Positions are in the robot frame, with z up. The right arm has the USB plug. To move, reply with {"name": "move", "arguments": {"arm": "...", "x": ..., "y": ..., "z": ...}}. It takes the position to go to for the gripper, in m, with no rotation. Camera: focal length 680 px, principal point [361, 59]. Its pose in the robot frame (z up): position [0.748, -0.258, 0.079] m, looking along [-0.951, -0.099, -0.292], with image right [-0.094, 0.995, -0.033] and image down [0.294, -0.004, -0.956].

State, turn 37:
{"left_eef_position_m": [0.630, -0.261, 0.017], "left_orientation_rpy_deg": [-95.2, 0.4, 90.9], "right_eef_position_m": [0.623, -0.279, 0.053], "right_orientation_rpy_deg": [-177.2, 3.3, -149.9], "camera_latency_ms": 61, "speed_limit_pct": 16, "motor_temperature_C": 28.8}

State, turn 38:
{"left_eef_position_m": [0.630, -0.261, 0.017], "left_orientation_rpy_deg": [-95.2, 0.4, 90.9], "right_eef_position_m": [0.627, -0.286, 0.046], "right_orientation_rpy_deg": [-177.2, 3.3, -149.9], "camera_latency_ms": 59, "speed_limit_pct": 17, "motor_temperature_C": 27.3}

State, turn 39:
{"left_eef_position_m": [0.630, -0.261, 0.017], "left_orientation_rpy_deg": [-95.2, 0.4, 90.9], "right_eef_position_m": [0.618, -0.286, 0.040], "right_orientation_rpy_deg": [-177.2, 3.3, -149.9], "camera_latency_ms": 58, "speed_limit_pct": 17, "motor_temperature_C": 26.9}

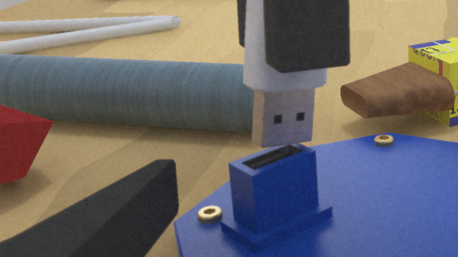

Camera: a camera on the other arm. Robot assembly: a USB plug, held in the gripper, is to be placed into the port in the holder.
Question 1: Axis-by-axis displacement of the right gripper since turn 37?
[-0.005, -0.007, -0.013]
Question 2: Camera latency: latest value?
58 ms
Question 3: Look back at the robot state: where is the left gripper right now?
[0.630, -0.261, 0.017]
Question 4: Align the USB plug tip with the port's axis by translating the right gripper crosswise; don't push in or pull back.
{"name": "move", "arguments": {"arm": "right", "x": 0.621, "y": -0.287, "z": 0.040}}
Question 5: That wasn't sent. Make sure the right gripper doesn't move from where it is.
{"name": "move", "arguments": {"arm": "right", "x": 0.618, "y": -0.286, "z": 0.040}}
